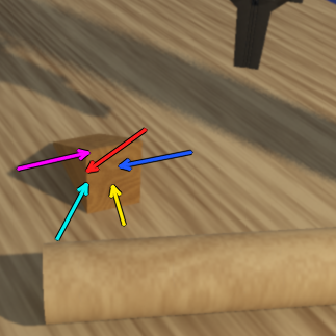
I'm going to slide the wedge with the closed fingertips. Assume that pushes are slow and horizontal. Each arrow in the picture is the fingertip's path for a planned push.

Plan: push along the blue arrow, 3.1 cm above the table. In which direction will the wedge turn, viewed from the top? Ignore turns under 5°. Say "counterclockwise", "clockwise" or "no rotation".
clockwise
